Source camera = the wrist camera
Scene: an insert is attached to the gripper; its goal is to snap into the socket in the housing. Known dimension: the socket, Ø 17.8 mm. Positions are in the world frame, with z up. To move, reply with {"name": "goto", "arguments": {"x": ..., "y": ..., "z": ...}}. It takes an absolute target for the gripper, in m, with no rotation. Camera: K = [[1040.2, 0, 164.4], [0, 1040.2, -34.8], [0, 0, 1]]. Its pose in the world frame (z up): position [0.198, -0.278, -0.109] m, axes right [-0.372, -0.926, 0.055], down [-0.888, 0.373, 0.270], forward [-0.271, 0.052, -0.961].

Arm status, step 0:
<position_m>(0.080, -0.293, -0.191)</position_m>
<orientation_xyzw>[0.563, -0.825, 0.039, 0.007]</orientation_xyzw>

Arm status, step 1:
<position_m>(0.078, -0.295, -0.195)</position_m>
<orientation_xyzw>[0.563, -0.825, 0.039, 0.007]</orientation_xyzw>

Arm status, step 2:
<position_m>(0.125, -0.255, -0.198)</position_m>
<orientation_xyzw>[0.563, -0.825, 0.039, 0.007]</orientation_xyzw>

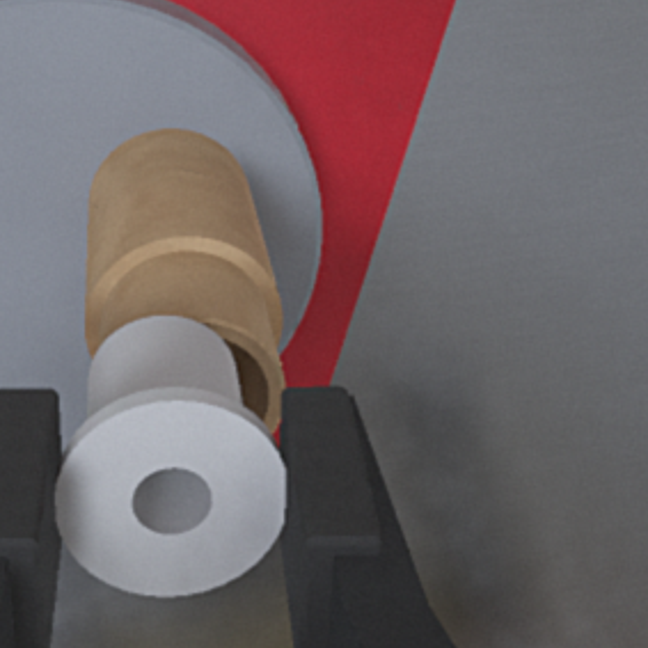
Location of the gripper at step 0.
(0.080, -0.293, -0.191)

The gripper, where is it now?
(0.125, -0.255, -0.198)

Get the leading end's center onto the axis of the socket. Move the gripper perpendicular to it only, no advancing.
{"name": "goto", "arguments": {"x": 0.120, "y": -0.257, "z": -0.198}}
